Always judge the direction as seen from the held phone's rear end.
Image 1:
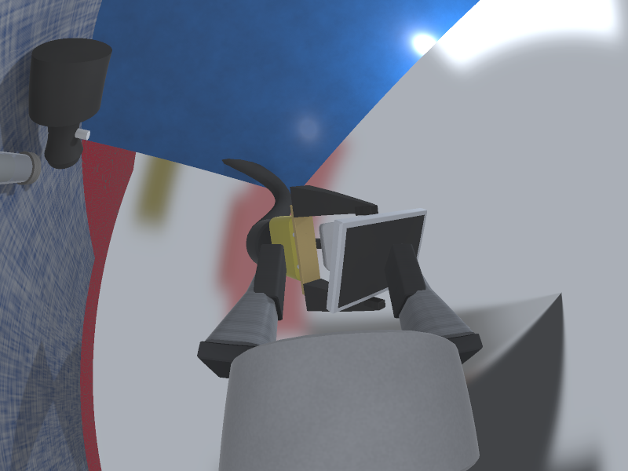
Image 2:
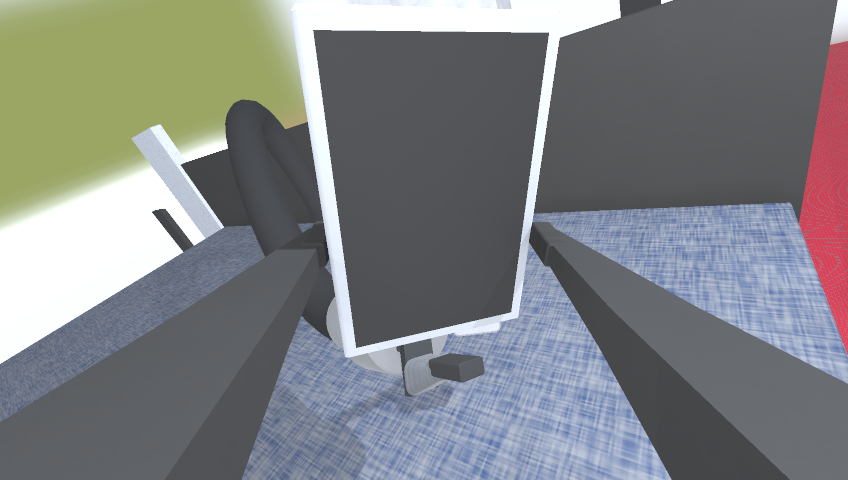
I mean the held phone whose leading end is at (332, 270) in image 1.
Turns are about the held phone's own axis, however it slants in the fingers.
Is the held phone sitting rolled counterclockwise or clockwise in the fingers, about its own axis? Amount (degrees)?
counterclockwise, 16 degrees
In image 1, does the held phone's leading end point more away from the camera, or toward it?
toward
